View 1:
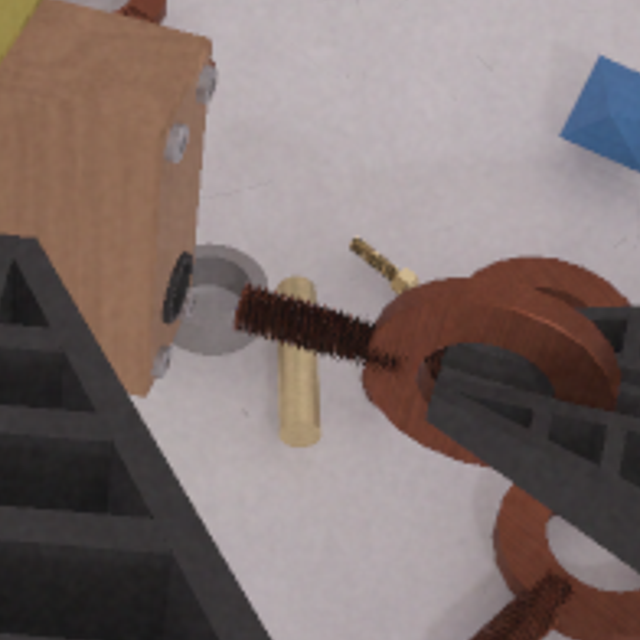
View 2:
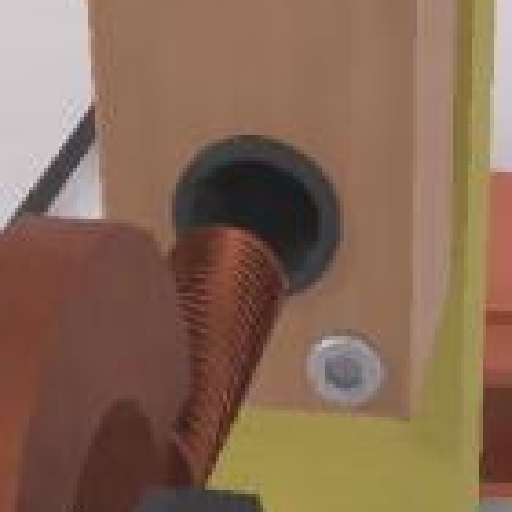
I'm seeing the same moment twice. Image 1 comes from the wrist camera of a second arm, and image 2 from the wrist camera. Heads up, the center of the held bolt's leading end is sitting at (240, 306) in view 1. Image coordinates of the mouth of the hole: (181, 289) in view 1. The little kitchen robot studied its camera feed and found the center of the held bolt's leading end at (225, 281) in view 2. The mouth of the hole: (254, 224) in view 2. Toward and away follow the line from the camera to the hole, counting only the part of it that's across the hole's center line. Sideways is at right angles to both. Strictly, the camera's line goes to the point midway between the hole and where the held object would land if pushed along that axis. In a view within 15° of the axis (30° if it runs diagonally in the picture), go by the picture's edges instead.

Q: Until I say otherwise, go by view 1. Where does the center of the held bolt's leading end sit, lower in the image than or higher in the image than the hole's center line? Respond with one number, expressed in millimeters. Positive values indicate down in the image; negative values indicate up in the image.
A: 0
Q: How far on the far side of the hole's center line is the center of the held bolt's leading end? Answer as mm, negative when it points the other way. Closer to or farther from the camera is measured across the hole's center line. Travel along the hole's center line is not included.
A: 0
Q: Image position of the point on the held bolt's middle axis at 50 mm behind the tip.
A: (506, 383)
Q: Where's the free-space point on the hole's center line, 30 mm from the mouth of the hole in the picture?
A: (336, 334)
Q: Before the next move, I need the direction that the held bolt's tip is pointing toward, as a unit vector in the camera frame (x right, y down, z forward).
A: [-0.94, -0.28, 0.21]
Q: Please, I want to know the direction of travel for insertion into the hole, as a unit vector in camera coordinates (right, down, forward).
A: [-0.94, -0.28, 0.21]
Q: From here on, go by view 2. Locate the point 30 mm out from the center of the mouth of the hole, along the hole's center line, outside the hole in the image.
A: (172, 386)
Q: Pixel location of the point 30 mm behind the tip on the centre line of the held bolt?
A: (133, 465)
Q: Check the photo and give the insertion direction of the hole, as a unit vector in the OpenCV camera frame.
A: [0.06, -0.54, 0.84]
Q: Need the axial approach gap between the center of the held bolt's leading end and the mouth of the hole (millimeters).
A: 12 mm
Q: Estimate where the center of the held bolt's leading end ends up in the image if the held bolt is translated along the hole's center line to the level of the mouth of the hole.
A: (254, 224)
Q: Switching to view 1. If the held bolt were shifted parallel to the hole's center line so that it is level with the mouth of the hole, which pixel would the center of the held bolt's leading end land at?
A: (181, 289)
